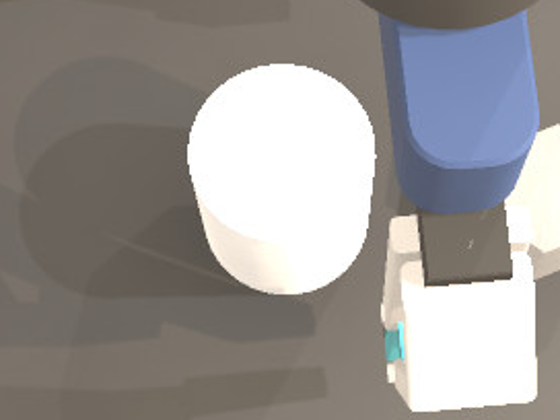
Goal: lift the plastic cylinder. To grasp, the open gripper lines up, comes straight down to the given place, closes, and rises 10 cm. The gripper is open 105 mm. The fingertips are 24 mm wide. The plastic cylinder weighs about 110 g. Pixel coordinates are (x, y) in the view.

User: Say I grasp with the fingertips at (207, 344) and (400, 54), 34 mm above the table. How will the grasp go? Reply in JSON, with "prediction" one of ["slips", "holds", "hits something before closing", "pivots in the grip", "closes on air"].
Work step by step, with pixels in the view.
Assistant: Way in: clear.
The fingers overlap it by 26 mm from their tips.
Width at the pads: 51 mm
Once gripped, the pads press on it head-on.
Weight: about 110 g
Center of mass: (284, 185), 8 mm horizontally from the middle of where it's gripped
The pads can hold that.
Answer: {"prediction": "holds"}
